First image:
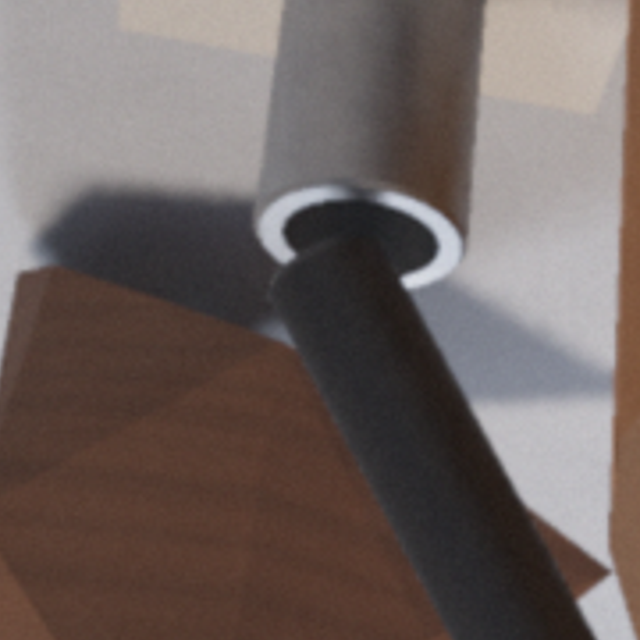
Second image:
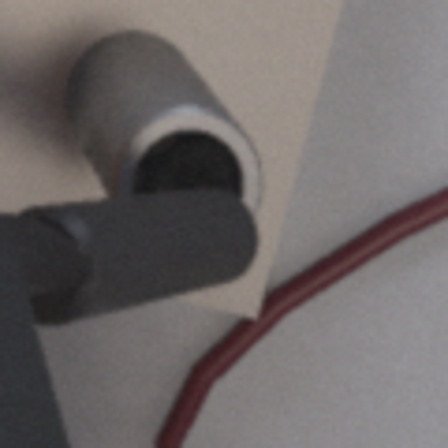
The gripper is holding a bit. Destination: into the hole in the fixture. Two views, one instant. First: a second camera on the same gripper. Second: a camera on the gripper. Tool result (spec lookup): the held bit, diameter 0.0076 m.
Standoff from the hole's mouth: 3.2 mm
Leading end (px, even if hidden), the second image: [217, 235]
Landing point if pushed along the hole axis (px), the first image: [325, 213]
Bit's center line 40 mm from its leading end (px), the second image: [40, 266]
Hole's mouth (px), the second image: [188, 185]
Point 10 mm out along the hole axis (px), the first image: [346, 381]

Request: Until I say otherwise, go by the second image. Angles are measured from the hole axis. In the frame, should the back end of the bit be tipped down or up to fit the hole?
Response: down

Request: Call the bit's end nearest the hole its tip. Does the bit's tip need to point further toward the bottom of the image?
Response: No

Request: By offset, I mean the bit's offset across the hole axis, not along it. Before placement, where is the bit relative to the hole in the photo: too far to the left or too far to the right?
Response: It's too far to the right.

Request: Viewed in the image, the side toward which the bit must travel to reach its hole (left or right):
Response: Left

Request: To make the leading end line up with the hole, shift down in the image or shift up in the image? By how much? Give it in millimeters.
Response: Up, 3.1 mm

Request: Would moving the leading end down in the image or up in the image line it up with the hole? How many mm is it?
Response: Up, 3.1 mm

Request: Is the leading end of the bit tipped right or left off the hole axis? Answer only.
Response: Right

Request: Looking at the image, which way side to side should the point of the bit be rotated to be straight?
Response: Left
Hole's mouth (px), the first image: [361, 240]
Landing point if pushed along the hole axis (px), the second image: [208, 221]
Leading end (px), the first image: [319, 258]
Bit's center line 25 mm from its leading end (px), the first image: [514, 620]
